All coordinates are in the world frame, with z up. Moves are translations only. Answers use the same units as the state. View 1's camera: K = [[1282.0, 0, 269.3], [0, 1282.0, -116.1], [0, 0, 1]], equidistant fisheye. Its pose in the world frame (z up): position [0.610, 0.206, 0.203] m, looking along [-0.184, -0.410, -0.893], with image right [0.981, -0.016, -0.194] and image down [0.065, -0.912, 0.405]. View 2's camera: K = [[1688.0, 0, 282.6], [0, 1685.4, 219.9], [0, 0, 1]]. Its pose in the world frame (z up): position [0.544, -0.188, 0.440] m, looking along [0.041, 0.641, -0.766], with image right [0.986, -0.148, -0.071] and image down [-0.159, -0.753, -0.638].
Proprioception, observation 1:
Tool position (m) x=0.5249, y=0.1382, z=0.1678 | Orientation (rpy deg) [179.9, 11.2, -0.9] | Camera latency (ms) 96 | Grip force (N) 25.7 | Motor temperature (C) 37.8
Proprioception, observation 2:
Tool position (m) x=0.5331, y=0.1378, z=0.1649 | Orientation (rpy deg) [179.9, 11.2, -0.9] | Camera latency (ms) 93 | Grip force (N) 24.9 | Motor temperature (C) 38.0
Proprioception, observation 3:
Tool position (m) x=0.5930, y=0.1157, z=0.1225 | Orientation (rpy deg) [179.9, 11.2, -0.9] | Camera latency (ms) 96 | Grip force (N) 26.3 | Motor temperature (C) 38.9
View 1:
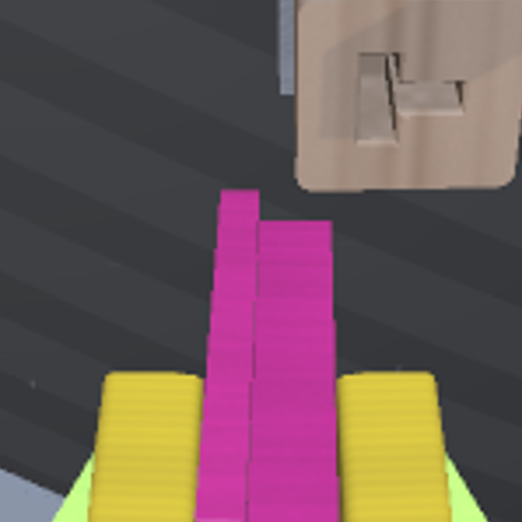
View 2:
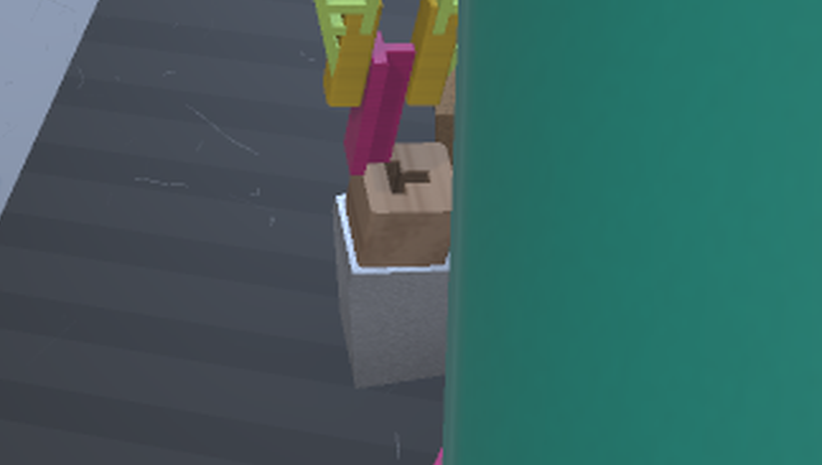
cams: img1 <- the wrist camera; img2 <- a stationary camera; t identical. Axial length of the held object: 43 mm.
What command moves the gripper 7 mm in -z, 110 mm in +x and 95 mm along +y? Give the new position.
x=0.7030, y=0.2107, z=0.1155
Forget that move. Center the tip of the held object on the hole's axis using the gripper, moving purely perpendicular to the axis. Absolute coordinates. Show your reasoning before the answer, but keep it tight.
Now at x=0.5930, y=0.1157, z=0.1225
Move by x=0.0155, y=0.0067, z=-0.0031
x: 0.5930 + 0.0155 = 0.6085
y: 0.1157 + 0.0067 = 0.1224
z: 0.1225 - 0.0031 = 0.1194
So: x=0.6085, y=0.1224, z=0.1194
